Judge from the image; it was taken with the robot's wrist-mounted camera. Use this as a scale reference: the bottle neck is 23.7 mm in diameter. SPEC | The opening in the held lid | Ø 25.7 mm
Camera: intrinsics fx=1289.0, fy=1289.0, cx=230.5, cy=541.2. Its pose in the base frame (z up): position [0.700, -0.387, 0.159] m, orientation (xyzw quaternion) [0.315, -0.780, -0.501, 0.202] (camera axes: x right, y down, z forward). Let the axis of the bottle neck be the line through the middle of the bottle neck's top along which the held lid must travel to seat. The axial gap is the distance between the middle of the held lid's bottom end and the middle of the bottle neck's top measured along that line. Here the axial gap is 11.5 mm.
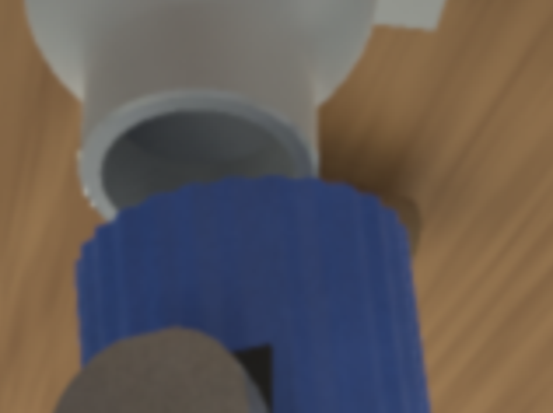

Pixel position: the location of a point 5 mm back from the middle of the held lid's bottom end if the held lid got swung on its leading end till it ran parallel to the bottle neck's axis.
(241, 307)
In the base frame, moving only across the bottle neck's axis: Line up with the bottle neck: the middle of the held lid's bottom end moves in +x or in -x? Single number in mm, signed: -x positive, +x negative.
-1.7
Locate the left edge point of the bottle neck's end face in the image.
(84, 179)
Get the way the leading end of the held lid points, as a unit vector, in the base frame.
[0.18, -0.06, -0.98]
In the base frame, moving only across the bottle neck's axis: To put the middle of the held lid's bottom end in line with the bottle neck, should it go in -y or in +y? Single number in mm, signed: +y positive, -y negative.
4.3
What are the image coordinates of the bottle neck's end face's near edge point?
(197, 96)
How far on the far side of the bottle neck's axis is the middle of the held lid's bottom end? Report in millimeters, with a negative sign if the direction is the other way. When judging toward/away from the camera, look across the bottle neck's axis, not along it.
-2.0
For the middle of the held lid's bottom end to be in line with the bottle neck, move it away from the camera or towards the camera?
Away
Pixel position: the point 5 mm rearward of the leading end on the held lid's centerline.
(246, 312)
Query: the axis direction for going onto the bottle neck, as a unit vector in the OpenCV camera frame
[0.00, -0.91, 0.42]
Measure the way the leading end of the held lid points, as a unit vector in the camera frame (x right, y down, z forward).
[-0.09, -0.96, 0.25]
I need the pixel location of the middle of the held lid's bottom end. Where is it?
(241, 263)
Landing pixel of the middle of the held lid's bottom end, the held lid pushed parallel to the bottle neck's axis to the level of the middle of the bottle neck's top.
(241, 166)
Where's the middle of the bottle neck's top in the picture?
(198, 180)
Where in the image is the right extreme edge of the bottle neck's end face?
(313, 180)
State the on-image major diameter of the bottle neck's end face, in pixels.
229
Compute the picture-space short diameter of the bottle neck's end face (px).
154
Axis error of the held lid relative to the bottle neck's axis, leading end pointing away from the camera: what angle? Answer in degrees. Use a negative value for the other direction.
-10
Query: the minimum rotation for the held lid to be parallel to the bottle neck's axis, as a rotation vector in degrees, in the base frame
[4, 10, 0]
